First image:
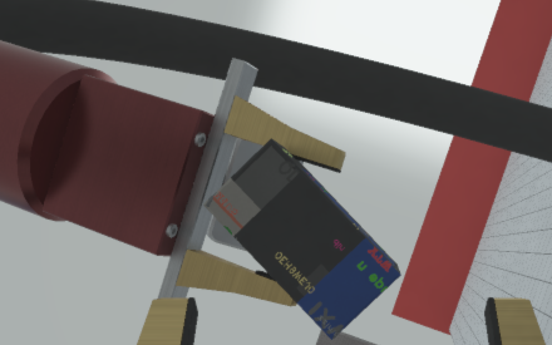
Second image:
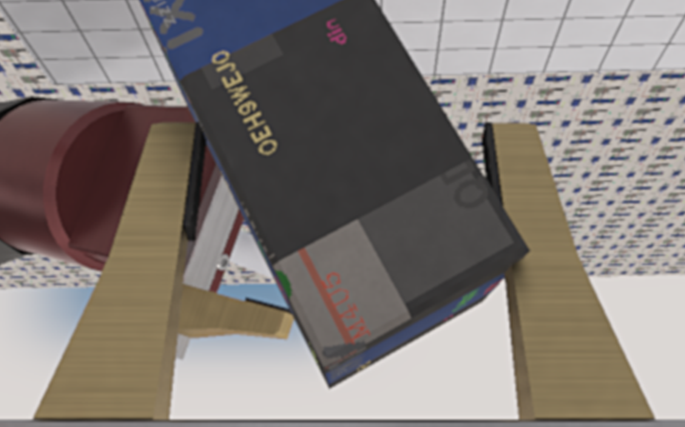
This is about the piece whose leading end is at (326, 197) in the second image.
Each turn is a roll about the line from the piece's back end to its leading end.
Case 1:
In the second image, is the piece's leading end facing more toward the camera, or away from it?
Away

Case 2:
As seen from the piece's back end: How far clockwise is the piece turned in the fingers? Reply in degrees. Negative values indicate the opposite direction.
-28

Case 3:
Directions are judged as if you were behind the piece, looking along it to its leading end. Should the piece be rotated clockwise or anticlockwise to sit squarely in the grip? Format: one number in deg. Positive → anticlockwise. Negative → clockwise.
-28

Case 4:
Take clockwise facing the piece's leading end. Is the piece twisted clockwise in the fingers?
Yes

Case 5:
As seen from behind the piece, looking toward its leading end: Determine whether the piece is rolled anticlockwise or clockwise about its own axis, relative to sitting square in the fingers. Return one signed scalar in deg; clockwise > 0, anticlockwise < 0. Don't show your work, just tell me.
-28
